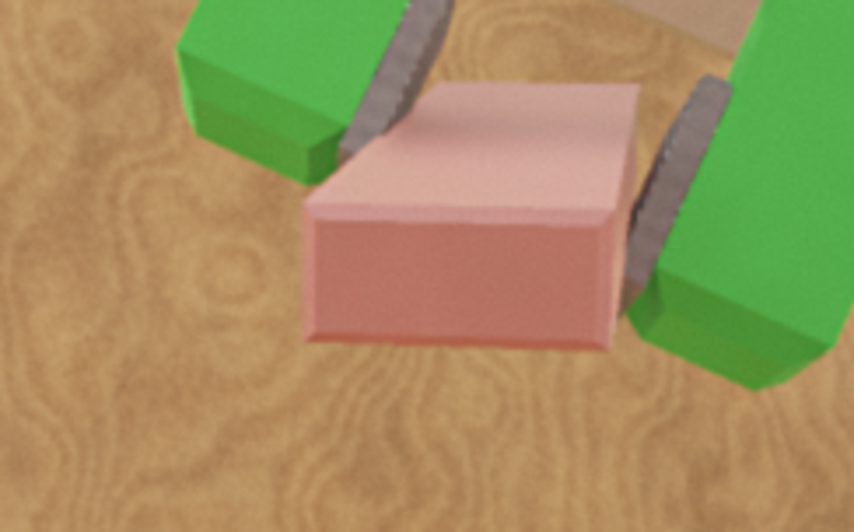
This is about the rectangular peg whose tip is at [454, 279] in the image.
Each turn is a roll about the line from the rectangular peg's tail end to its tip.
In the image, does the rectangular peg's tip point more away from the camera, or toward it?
toward
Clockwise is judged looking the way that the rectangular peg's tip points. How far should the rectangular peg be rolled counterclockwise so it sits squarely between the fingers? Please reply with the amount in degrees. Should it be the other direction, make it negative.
23.5
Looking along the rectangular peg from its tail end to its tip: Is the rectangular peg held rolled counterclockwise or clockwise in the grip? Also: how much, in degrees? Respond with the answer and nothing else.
clockwise, 23.5°
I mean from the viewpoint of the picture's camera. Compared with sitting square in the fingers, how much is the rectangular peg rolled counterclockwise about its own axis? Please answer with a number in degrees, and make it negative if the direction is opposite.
23.5
